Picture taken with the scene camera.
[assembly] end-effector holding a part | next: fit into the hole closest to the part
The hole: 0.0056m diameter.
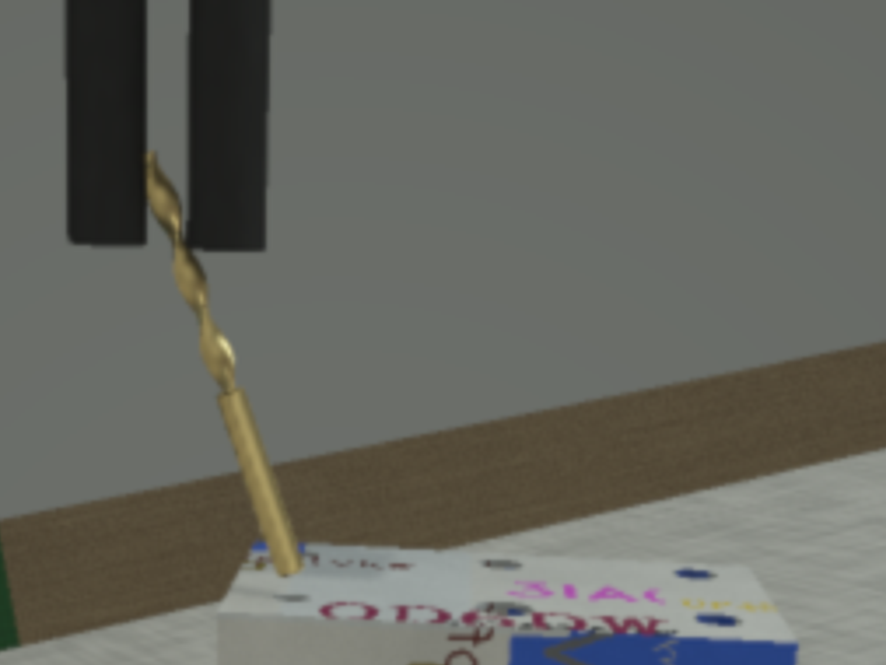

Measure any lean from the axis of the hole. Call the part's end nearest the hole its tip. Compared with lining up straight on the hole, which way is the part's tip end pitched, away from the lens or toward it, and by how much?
Toward the lens, 3°
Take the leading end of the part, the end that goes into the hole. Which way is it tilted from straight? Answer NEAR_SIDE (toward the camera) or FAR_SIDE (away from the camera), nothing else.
NEAR_SIDE
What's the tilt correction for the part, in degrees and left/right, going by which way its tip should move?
21° left
